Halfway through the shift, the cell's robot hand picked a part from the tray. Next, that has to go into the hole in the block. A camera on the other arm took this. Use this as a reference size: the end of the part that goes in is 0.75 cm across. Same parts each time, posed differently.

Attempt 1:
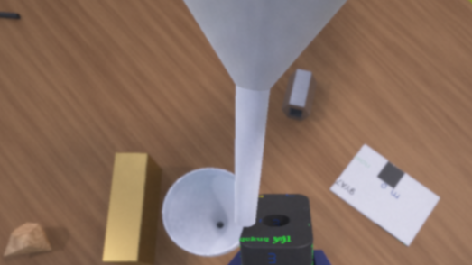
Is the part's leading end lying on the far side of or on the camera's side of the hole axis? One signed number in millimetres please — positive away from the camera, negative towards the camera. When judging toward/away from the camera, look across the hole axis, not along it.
-6.1

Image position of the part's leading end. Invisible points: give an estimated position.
[244, 220]

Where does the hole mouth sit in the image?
[275, 220]

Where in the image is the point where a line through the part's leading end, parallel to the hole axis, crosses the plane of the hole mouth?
[245, 230]

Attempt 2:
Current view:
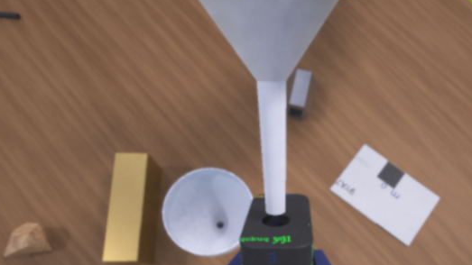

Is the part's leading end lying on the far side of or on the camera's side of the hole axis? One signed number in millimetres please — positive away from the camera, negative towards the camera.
0.0

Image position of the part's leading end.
[275, 210]

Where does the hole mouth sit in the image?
[275, 220]

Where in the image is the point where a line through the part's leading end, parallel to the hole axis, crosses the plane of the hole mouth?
[275, 220]

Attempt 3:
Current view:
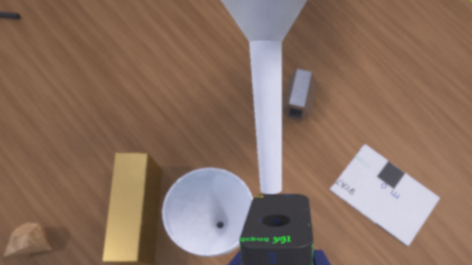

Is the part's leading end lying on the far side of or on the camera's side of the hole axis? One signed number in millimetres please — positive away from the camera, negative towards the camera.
-4.0

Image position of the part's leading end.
[271, 190]

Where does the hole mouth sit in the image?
[275, 220]

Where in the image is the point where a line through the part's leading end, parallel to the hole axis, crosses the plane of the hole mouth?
[272, 226]

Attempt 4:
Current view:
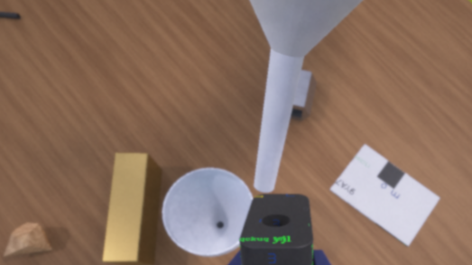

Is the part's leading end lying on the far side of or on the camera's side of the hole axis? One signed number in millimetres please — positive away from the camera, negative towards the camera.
0.0

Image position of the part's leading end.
[264, 186]

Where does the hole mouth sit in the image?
[275, 220]

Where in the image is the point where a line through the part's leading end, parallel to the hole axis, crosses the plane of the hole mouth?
[265, 220]

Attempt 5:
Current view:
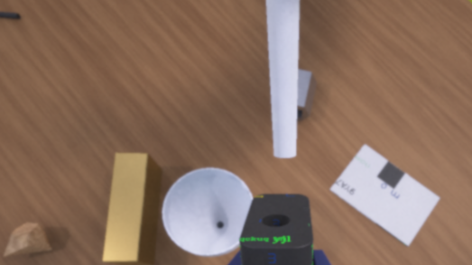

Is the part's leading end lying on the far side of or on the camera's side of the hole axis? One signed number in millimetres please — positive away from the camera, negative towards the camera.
-3.9

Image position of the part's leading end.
[284, 155]

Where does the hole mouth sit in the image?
[275, 220]

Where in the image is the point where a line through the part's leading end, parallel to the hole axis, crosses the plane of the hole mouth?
[286, 225]

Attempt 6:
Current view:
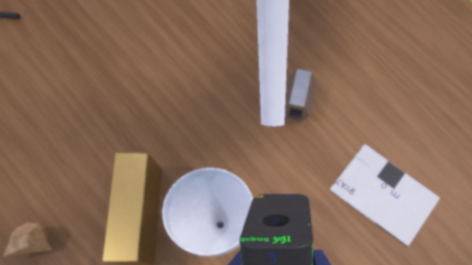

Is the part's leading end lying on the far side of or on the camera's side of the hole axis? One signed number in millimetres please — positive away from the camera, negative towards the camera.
-3.9

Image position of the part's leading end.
[272, 123]

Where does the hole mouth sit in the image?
[275, 220]

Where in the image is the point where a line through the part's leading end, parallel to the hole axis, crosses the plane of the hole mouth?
[276, 225]

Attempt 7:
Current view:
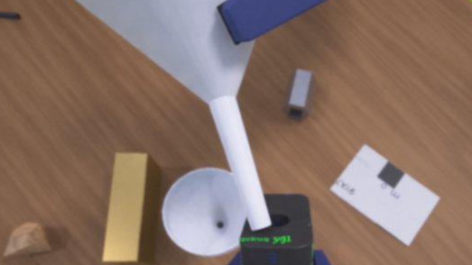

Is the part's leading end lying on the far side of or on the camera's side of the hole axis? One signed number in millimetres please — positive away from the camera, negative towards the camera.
-6.9

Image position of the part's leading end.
[261, 227]

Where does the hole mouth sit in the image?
[275, 220]

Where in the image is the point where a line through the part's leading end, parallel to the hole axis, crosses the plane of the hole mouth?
[261, 231]

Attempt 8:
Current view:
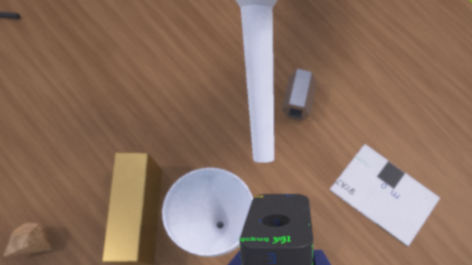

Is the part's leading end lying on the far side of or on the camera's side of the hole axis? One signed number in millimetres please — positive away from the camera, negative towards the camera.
1.9

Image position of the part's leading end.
[263, 159]

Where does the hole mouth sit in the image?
[275, 220]

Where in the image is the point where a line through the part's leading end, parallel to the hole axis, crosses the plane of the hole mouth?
[266, 218]
